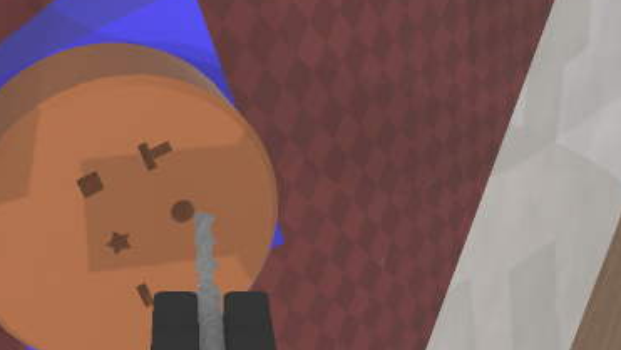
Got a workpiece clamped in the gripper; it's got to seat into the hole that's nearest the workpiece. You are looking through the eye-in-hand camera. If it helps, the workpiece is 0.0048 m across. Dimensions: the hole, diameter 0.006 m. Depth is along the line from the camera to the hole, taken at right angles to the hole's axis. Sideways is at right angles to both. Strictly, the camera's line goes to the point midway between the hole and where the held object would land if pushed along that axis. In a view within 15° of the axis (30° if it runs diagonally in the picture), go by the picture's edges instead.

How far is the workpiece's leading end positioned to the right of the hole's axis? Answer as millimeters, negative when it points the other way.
3.7
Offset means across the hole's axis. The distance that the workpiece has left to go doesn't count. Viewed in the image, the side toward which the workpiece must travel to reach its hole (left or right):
Left
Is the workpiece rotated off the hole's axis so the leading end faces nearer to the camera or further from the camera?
further
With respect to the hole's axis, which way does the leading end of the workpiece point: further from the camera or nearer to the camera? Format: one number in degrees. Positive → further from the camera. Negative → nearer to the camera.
11
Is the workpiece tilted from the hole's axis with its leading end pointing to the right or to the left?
right
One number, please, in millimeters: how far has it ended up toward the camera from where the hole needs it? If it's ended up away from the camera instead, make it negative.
+2.0 mm
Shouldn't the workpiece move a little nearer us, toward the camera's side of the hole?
No
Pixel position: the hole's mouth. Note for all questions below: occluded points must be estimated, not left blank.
(182, 211)
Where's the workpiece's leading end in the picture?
(204, 216)
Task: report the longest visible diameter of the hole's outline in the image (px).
25 px
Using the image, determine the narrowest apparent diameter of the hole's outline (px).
21 px
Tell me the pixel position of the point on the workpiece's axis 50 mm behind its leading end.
(210, 324)
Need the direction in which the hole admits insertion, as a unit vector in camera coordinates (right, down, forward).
[-0.27, -0.55, 0.79]
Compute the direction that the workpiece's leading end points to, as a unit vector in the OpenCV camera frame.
[0.00, -0.51, 0.86]
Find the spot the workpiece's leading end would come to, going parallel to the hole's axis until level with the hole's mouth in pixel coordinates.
(192, 197)
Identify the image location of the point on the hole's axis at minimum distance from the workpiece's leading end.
(195, 231)
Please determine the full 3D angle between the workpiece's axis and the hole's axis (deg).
16°
